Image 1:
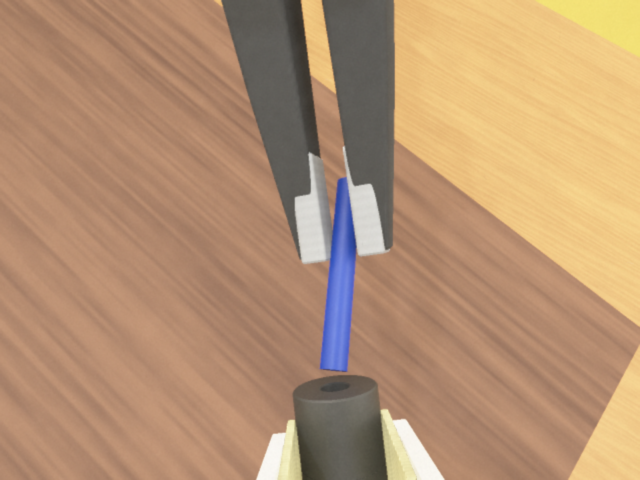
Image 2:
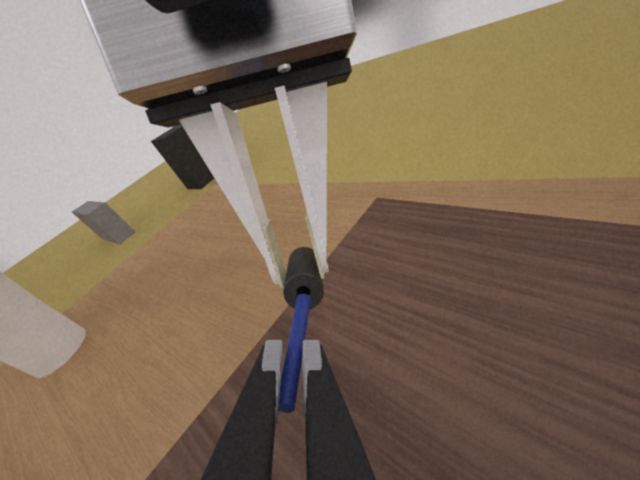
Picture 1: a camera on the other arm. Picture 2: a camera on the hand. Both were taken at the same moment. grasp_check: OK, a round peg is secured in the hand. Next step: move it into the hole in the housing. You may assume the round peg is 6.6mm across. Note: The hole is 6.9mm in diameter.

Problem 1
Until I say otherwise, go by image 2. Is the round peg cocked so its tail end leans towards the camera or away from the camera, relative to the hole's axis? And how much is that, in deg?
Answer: Away, 19.9°

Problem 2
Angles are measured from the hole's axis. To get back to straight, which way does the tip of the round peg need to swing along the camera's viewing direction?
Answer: Away from the camera

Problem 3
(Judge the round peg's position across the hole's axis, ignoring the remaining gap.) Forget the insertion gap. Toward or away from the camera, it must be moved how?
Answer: Toward the camera

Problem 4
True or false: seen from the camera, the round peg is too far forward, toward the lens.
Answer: False

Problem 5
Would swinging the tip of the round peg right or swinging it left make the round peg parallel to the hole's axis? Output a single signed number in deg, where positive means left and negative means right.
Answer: +6.7

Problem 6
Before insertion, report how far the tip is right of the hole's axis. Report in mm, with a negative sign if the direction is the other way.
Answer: +0.3
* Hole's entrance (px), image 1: [334, 386]
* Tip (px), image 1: [333, 370]
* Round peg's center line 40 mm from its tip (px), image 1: [346, 214]
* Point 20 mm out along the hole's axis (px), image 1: [325, 301]
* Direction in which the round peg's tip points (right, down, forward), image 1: [-0.10, 0.94, -0.31]
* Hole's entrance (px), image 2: [303, 292]
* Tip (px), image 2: [304, 298]
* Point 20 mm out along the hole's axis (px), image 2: [303, 314]
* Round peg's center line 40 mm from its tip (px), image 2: [289, 381]
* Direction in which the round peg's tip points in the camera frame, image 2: [0.08, -0.58, 0.81]
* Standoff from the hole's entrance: 3.4 mm
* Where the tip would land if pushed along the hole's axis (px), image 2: [304, 295]
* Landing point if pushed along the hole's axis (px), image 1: [335, 384]

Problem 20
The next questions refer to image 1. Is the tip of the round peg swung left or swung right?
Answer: It's swung left.

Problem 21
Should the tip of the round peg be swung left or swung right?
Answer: It should be swung right.

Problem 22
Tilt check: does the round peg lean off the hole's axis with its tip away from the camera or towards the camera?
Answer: Towards

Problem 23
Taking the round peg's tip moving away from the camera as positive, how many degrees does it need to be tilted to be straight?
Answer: 17.5°
